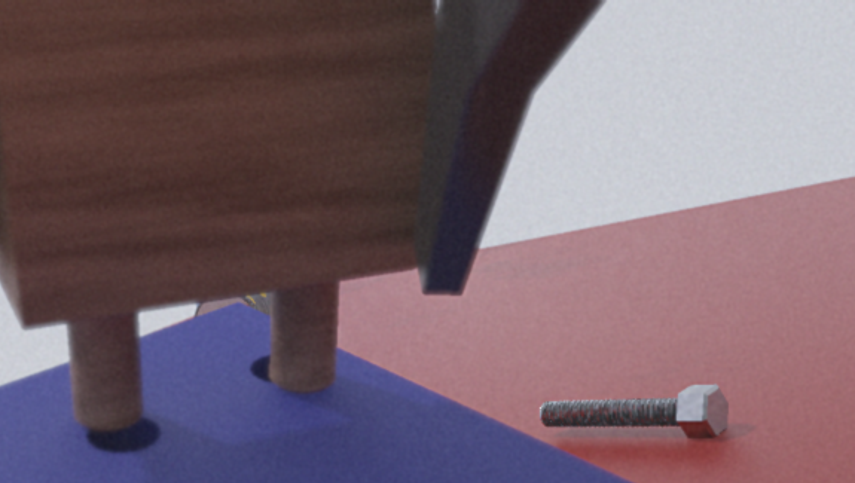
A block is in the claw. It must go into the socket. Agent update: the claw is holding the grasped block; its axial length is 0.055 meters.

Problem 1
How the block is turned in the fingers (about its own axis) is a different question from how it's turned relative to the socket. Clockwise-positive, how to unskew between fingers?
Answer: +20°
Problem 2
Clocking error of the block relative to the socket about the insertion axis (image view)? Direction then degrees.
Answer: CW 20 deg
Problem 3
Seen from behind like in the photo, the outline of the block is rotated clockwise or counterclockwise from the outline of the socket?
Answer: clockwise
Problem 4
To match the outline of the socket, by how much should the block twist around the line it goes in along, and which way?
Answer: Anticlockwise, 20°.
